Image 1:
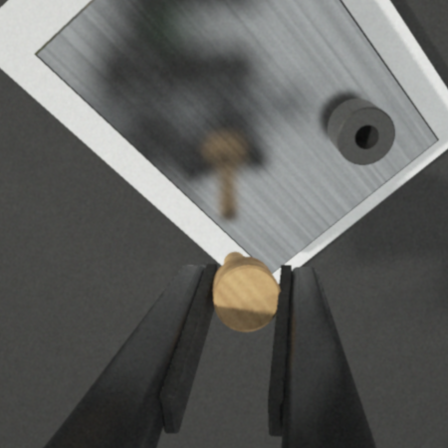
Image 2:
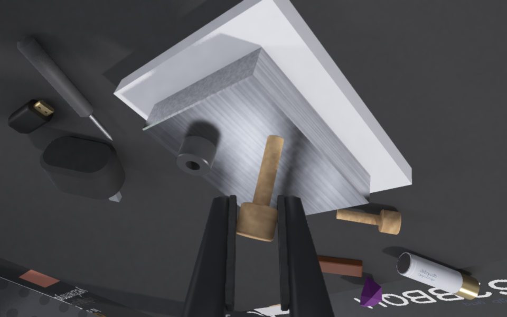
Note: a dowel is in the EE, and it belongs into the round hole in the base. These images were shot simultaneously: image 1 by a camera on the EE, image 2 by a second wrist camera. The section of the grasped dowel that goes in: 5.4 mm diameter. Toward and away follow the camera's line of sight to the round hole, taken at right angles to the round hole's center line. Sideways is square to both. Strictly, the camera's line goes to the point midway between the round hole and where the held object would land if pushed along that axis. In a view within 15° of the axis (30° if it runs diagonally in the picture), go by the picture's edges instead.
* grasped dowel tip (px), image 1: [234, 262]
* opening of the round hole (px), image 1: [366, 137]
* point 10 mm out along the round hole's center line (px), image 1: [381, 150]
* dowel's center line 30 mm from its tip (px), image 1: [246, 295]
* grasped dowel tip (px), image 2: [275, 137]
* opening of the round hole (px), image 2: [192, 165]
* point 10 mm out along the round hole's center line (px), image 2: [185, 186]
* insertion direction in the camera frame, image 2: [0.21, -0.79, 0.58]
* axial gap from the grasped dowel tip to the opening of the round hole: 3 mm
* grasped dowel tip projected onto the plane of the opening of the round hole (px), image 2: [277, 131]
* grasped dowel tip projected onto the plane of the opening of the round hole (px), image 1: [233, 255]
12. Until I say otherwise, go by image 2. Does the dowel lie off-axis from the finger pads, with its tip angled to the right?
yes
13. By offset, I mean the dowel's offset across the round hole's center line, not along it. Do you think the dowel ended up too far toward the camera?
Yes
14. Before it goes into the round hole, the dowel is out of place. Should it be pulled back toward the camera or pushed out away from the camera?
Pushed out
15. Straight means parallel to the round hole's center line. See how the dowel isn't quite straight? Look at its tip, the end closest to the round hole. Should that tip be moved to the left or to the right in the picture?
Right
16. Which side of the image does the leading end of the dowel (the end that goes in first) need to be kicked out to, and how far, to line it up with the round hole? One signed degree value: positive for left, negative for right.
-3°
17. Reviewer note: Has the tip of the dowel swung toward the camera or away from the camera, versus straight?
The tip has swung 20° toward the camera.
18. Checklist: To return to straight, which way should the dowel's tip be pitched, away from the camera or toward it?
The tip should be pitched 20° away from the camera.
